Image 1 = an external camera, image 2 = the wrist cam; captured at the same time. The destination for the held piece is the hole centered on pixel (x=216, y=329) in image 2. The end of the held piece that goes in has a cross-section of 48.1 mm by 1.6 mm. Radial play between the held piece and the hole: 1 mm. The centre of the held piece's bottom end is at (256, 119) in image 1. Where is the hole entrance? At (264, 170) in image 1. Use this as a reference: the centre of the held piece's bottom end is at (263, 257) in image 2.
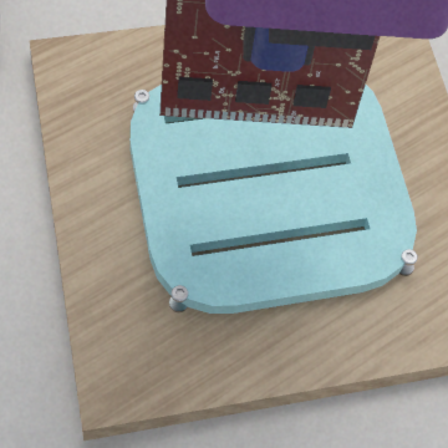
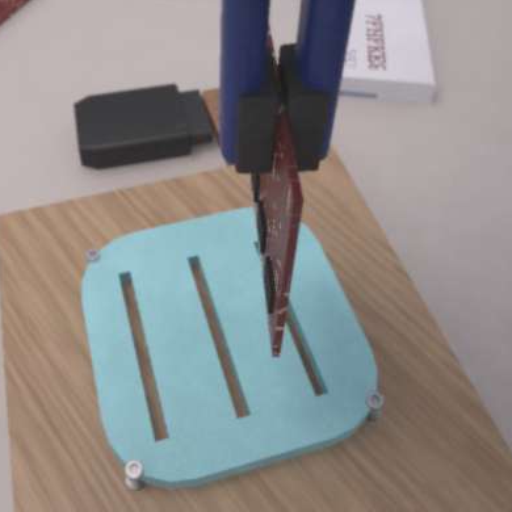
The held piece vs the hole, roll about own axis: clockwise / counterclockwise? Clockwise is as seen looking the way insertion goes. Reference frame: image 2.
clockwise
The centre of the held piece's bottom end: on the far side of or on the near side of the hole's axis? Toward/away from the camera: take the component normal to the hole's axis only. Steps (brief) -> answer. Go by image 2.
Image 2: leading end at (263, 257), hole at (216, 329)
Image 1: leading end at (256, 119), hole at (264, 170)
Let g be the gap along the axis, d the offset away from image 2's camera, and s the offset to the right in image 2
s ≈ 10.8 mm
In image 2 it looks 15.8 mm out along the axis: 0.49 g + 0.87 d - 0.05 s = 15.8
In image 1 it looks -4.5 mm across the axis (right is positive): 1.0 d + 0.04 s = -4.5
Solving: g = 42.1 mm, d = -4.9 mm
=> near side
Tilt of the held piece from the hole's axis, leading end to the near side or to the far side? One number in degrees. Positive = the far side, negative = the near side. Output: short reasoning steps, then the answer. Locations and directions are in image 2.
If it were straight, the held piece would be seen about 35° from end-on
It's seen about 35° from end-on
Its back end leans 35 - 35 = 0°
=> 0
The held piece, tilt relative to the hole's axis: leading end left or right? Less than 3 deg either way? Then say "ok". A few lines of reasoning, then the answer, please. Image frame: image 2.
Leading end at (263, 257)
20 mm back along its center line: (268, 201)
If it were straight, that would be at (268, 201)
The difference has a component of 0.1 px right
At about 4.85 px/mm, that's 0.1 / 4.85 = 0.0 mm
Its back end leans asin(0.0 / 20) = 0° that way
=> ok
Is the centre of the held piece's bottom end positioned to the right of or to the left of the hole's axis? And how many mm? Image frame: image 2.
10.8 mm right
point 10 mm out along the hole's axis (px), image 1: (268, 152)
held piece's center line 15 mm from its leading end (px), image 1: (262, 86)
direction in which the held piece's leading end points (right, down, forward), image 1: [-0.10, 0.56, 0.82]
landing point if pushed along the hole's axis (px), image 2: (254, 348)
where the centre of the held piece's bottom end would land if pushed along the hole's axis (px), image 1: (241, 200)
